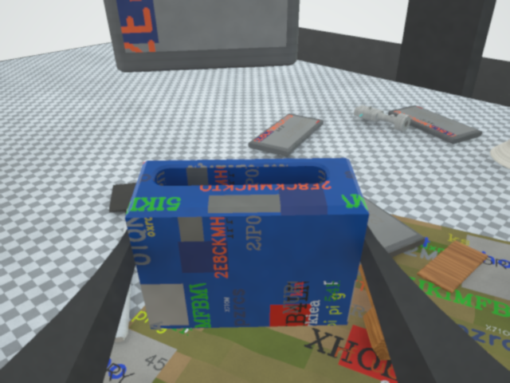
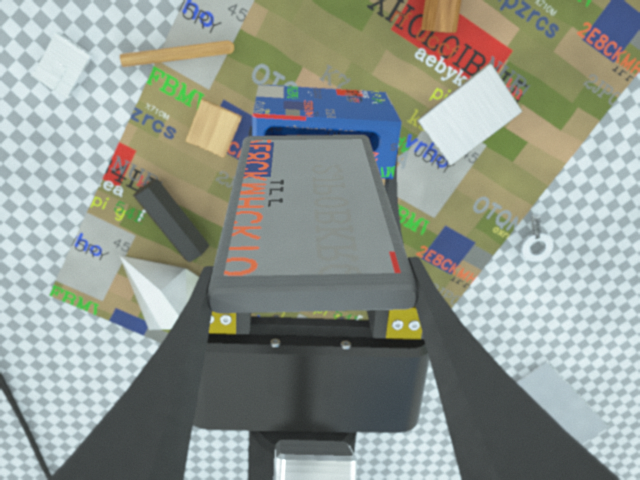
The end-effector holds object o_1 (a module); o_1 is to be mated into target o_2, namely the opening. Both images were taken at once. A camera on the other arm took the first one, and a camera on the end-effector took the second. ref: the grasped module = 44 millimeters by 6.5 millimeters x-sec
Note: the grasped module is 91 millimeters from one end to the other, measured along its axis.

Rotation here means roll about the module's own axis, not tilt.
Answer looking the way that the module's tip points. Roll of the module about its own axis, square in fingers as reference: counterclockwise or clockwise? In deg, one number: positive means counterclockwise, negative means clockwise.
-2

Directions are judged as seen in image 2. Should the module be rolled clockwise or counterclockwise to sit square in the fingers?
counterclockwise

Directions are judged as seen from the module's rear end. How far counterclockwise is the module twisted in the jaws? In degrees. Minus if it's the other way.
-2
